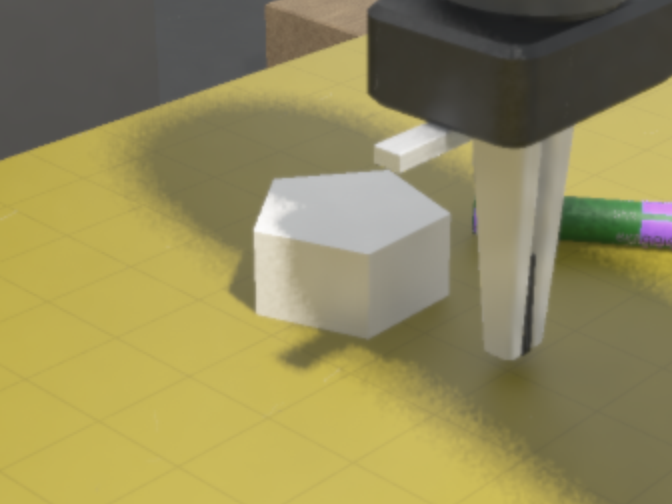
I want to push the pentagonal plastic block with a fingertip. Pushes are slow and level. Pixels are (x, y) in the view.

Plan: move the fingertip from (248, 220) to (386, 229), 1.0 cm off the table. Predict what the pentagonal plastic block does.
It slides, and turns clockwise by about 40° (seen from above).

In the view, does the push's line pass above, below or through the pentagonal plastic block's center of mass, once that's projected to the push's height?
Above it

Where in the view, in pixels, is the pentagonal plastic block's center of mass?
(347, 249)

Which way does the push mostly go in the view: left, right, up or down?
right
